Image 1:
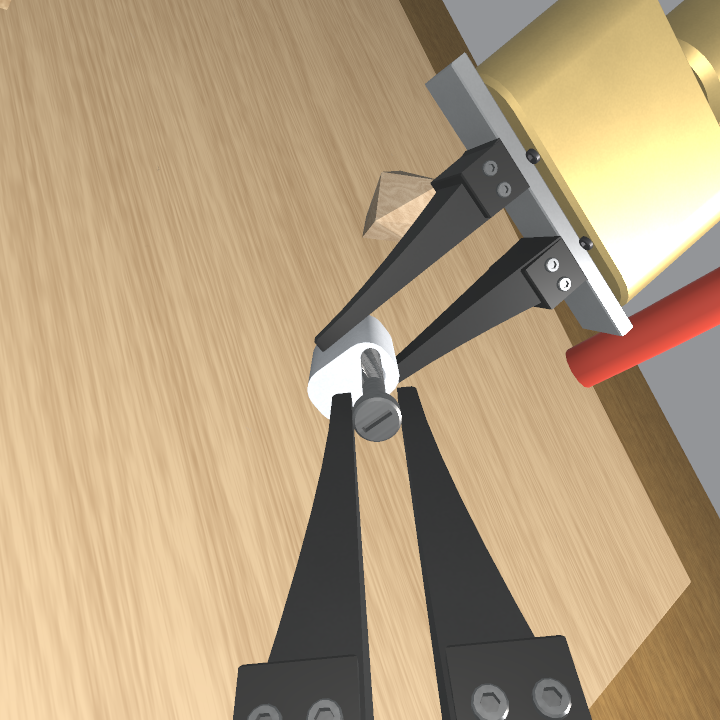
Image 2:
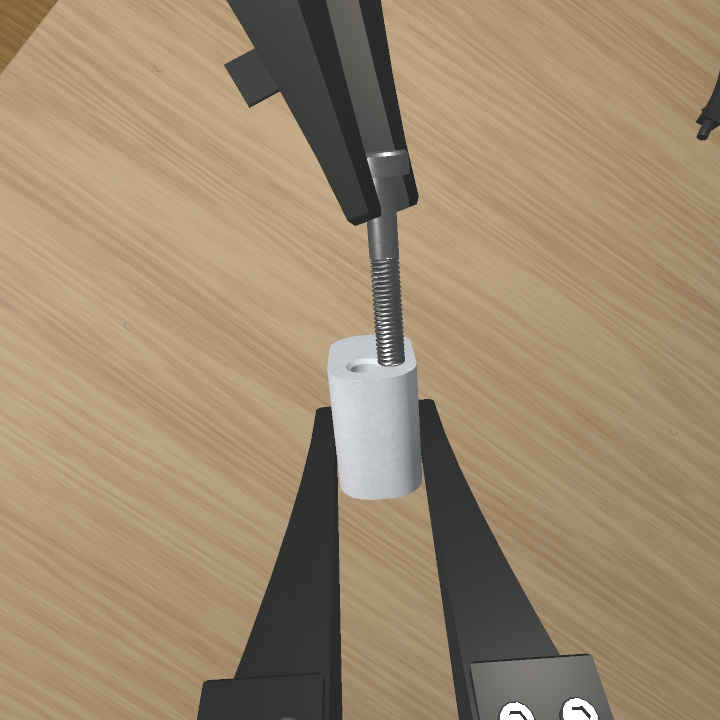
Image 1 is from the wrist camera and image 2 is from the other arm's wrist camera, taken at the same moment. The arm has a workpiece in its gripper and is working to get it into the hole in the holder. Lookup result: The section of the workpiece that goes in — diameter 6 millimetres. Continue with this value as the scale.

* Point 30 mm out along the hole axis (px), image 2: [352, 225]
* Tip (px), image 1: [370, 357]
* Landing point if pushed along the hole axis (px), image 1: [370, 355]
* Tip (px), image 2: [391, 361]
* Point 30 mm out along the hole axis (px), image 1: [376, 421]
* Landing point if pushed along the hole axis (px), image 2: [391, 369]
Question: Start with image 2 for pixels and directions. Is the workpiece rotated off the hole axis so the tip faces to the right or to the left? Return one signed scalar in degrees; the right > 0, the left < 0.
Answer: 0
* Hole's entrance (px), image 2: [364, 365]
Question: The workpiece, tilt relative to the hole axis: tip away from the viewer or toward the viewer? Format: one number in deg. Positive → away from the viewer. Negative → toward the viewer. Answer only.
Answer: 0
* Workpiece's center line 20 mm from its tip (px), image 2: [385, 267]
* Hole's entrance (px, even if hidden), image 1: [372, 376]
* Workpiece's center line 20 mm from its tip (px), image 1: [373, 383]
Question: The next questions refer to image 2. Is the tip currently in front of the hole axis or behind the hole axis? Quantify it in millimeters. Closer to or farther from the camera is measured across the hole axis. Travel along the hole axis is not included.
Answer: In front, 3.6 mm
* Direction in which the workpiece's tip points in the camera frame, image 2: [0.08, 0.93, 0.36]
